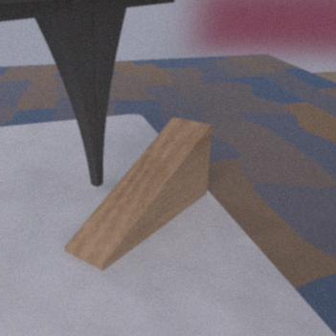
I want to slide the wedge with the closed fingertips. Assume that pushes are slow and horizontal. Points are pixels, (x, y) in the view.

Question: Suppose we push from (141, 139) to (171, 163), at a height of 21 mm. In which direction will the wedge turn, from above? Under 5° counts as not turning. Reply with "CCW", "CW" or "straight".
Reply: CW
